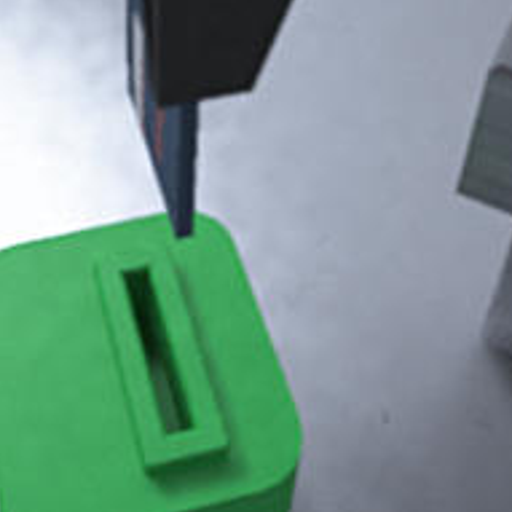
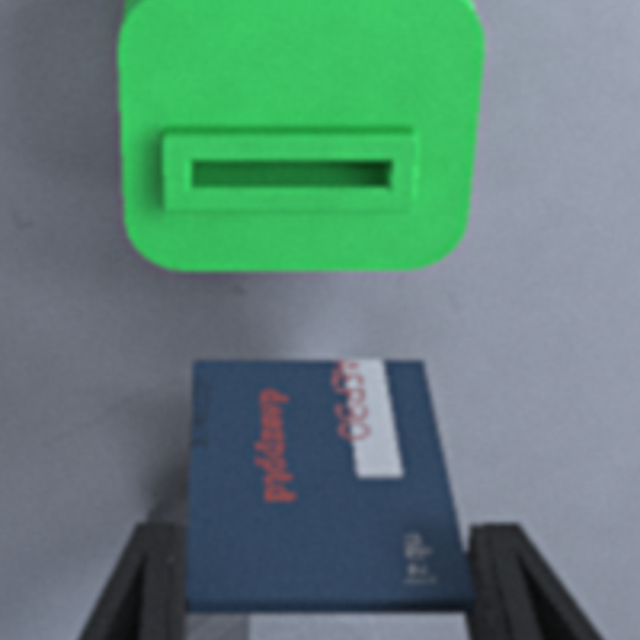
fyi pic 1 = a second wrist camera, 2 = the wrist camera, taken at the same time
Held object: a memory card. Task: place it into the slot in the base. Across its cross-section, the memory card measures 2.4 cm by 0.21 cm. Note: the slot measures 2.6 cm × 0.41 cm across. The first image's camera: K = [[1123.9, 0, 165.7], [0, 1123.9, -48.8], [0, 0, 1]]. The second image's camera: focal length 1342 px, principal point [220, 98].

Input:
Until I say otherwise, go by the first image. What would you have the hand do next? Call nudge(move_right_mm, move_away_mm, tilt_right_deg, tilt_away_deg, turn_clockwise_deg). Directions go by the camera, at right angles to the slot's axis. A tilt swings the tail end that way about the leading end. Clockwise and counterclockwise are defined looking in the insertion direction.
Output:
nudge(0.1, -0.1, 0, 0, 0)
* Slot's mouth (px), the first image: [157, 345]
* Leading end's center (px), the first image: [158, 159]
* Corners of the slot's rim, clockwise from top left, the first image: [123, 273], [149, 267], [196, 426], [166, 434]
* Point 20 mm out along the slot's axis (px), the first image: [158, 261]
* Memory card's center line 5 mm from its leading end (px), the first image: [158, 131]
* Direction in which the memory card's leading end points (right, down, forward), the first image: [-0.01, 0.78, 0.63]
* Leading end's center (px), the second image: [307, 366]
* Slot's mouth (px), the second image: [289, 176]
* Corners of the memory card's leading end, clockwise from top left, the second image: [192, 358], [423, 358], [422, 374], [193, 374]
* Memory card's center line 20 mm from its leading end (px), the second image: [320, 504]
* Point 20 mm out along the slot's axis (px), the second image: [296, 260]
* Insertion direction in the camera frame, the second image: [0.00, -0.45, 0.89]
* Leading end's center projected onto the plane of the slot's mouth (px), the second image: [290, 175]
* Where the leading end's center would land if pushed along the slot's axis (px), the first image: [156, 345]
